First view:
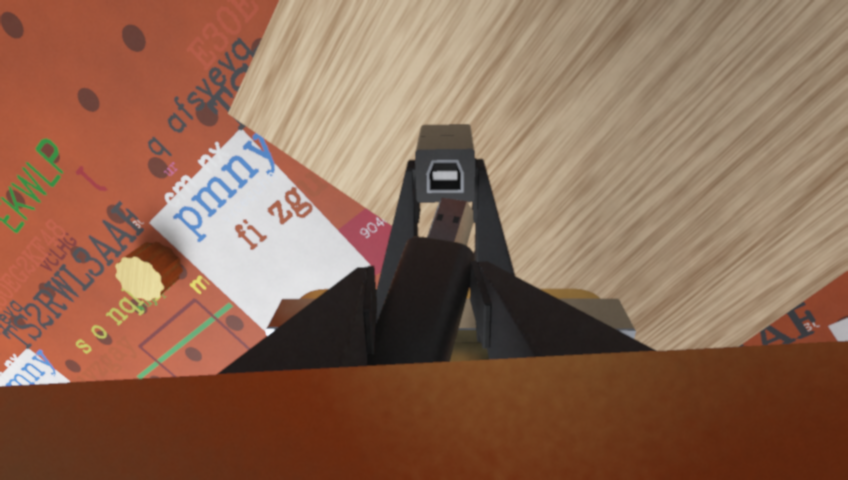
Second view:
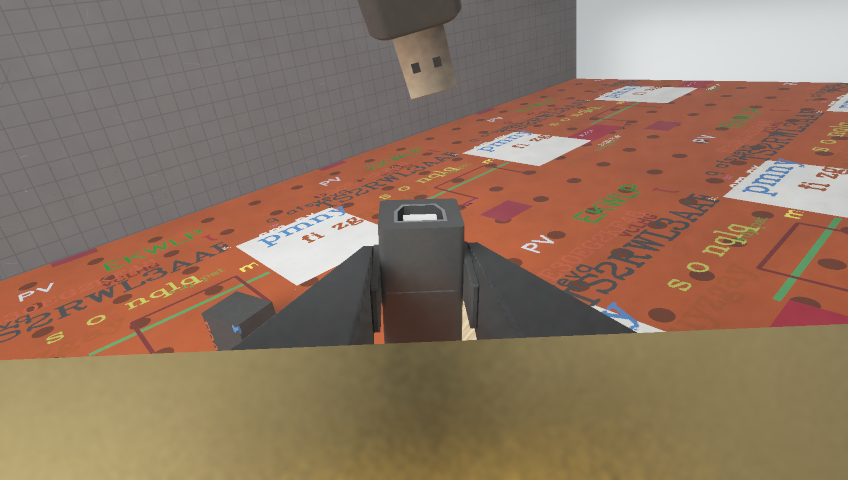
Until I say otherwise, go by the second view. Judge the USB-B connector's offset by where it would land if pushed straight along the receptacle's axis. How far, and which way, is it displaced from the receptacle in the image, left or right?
2 mm right

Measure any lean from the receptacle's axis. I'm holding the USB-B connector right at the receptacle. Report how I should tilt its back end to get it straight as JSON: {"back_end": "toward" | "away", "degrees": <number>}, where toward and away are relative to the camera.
{"back_end": "away", "degrees": 28}

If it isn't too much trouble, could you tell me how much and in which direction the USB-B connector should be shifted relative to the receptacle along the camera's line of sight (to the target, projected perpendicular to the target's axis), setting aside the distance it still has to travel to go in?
1 mm toward the camera

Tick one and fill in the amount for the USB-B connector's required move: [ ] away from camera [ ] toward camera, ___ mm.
Toward camera, 1 mm

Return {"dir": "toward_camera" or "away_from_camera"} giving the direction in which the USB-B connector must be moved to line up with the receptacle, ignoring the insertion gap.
{"dir": "toward_camera"}

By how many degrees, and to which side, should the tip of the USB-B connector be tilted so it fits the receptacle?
13° to the left

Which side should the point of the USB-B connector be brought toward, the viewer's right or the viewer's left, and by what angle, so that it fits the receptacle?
The viewer's left, 13°
